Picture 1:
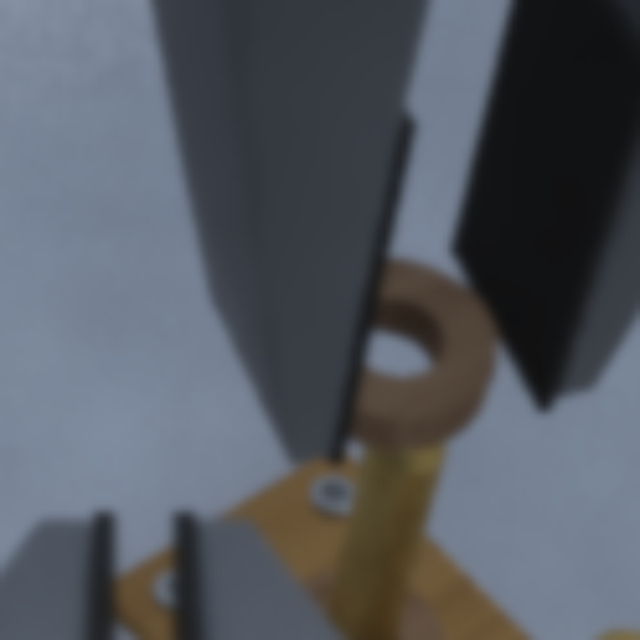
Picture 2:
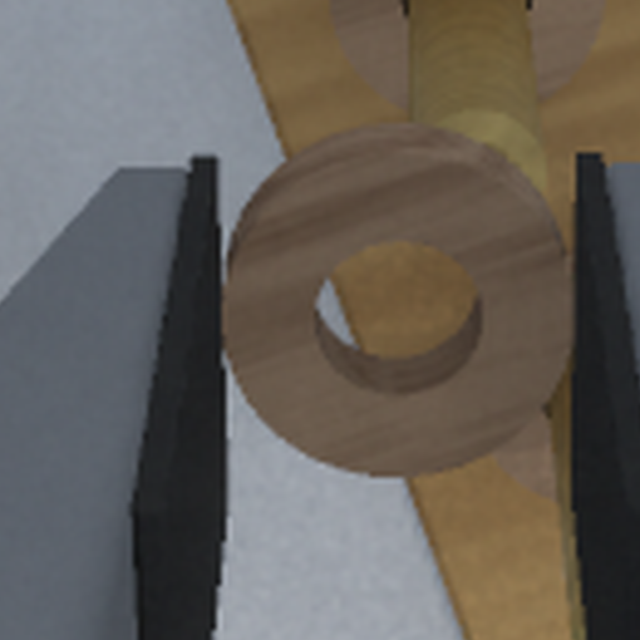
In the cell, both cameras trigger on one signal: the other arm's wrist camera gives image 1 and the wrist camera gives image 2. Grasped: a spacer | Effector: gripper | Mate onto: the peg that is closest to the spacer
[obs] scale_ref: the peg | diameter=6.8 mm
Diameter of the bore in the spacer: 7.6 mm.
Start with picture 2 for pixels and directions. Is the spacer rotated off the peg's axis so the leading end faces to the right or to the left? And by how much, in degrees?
2° left
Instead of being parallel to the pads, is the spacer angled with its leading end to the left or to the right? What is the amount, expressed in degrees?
2° left
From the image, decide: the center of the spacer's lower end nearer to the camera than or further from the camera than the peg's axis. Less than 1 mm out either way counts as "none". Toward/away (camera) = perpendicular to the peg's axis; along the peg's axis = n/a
none
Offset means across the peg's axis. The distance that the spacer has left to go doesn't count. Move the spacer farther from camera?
No
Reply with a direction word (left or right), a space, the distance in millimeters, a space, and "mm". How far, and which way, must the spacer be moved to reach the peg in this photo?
right 4.1 mm
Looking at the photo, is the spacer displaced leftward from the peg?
Yes
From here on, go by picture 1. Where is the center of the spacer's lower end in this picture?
(385,371)
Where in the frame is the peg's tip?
(408,433)
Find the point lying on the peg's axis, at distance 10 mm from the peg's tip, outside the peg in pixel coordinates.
(428,354)
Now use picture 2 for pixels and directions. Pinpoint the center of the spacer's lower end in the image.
(395,282)
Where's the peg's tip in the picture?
(478,183)
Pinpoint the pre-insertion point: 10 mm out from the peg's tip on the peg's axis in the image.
(483,260)
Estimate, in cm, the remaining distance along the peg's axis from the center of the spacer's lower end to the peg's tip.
1.04 cm
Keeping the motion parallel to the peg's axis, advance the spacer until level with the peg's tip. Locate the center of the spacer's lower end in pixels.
(395,201)
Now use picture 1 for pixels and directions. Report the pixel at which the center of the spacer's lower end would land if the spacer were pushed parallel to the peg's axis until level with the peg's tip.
(367,453)
